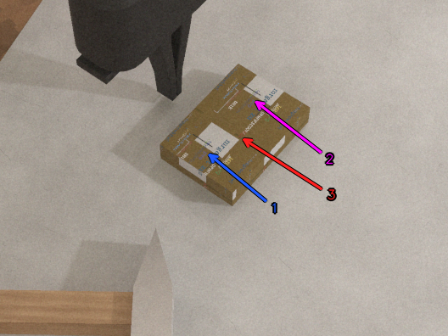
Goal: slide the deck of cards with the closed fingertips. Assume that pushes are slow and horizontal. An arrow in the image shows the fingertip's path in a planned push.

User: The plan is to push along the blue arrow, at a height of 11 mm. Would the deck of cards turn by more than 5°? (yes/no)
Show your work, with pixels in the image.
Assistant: The push goes from (265, 200) to (209, 155).
In the image, it goes mostly left.
The center of mass is at (235, 132).
The push's line passes below the center of mass.
Pushing left, below the center of mass, turns it clockwise.
Answer: yes
